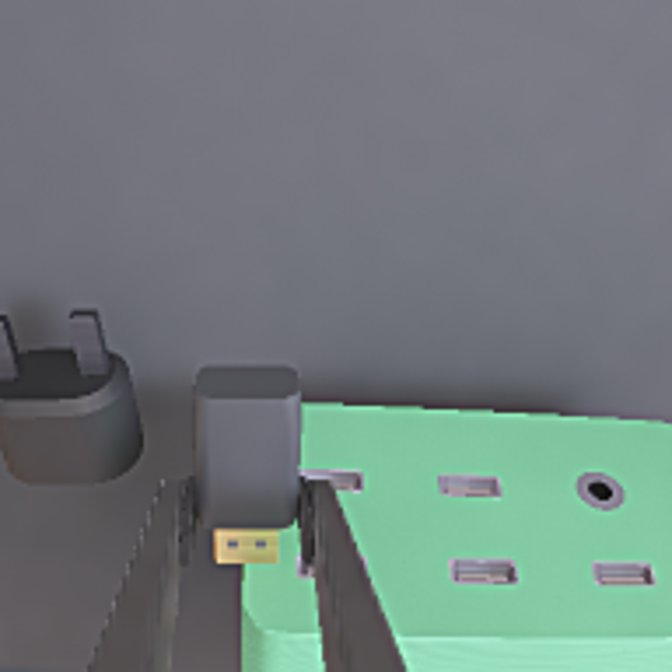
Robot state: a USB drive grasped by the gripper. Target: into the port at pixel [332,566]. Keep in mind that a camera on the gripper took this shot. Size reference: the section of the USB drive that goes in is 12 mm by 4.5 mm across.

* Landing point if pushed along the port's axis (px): (246, 556)
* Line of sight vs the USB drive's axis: 42°
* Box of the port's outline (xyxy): [299, 555, 365, 578]
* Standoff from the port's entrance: 0 mm
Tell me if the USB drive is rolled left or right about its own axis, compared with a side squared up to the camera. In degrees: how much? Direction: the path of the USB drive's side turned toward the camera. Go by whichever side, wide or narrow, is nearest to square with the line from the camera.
0°
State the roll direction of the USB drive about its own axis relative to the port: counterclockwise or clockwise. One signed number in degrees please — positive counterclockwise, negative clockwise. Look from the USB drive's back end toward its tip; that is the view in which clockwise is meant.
3
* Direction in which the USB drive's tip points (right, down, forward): [0.00, 0.73, 0.69]
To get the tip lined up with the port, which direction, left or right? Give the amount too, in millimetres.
17 mm right
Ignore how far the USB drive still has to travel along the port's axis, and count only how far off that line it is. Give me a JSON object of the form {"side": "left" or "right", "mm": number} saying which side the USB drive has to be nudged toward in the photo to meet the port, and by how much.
{"side": "right", "mm": 17}
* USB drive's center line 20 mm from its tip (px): (247, 480)
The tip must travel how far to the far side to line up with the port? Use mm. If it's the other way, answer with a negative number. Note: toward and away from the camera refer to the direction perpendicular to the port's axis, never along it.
-1
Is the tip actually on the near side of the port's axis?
No
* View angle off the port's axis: 39°
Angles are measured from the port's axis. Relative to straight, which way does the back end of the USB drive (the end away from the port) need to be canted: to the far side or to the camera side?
Camera side
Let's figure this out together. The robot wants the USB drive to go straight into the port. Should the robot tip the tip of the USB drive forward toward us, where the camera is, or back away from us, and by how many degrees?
Back away from us, 3 degrees.
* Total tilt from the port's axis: 3°
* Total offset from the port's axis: 17 mm
